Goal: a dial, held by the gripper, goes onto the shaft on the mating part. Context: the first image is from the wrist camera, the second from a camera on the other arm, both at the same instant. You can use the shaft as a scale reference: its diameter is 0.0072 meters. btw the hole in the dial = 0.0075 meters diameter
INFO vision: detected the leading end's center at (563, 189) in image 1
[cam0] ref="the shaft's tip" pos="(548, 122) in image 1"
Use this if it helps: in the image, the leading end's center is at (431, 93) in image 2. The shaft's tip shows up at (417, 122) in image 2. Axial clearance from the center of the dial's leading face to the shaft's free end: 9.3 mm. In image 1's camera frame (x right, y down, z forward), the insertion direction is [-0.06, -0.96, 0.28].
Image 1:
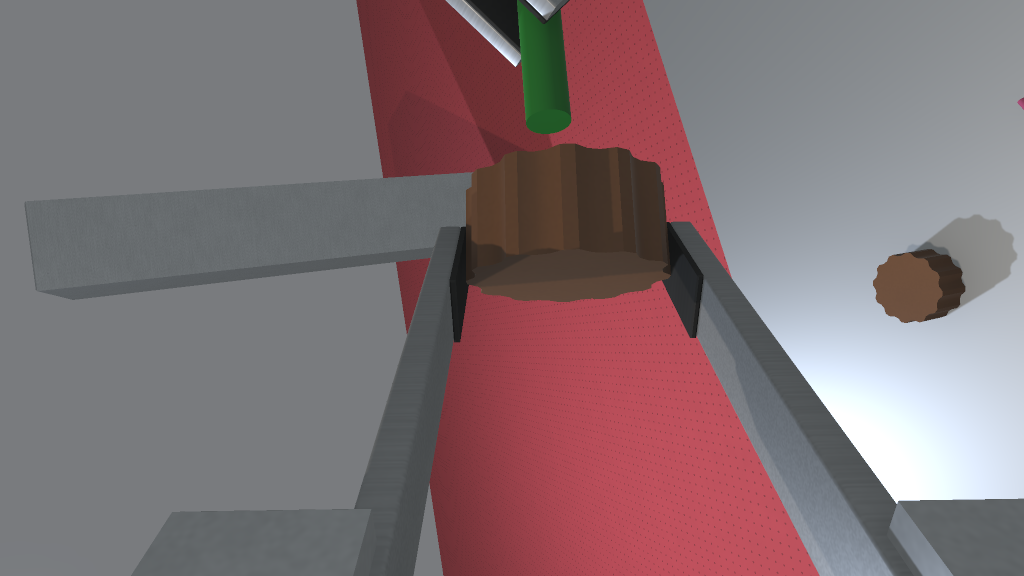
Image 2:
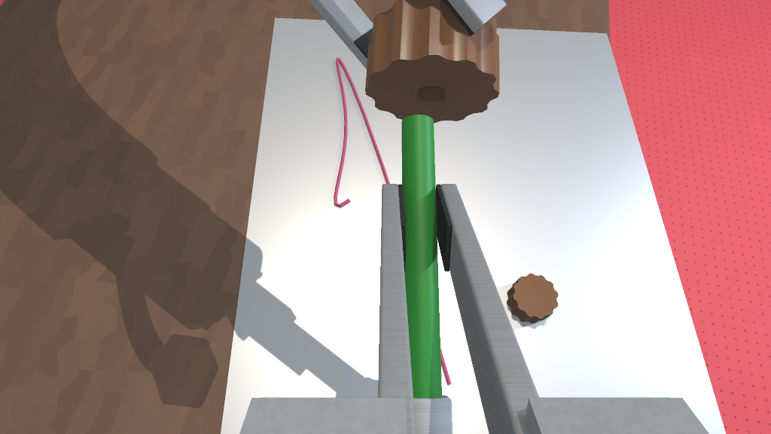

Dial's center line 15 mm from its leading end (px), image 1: (567, 279)
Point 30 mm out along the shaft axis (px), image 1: (564, 306)
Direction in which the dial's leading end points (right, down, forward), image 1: [-0.02, -0.97, 0.24]
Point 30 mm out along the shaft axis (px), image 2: (415, 8)
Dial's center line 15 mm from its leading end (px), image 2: (433, 38)
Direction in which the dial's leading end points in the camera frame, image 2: [-0.06, 0.97, -0.25]
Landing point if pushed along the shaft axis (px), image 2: (432, 129)
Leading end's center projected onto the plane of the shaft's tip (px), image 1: (559, 137)
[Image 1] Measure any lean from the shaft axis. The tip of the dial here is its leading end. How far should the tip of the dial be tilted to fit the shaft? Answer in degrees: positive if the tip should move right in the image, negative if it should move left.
-3°
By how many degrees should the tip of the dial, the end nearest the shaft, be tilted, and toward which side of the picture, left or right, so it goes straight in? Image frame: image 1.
3° to the left
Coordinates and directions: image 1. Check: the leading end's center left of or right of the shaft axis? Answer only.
Right
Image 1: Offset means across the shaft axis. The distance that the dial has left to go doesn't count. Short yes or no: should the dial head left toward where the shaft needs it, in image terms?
Yes
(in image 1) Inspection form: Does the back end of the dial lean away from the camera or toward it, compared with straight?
The back end leans 2° away from the camera.
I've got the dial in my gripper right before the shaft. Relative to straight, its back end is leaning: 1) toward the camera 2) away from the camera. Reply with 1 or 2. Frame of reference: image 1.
2
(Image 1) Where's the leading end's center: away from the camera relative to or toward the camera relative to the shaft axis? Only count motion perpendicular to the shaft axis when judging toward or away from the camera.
Away
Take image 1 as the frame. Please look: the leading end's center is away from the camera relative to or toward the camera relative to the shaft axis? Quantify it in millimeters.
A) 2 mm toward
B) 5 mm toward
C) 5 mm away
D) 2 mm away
C
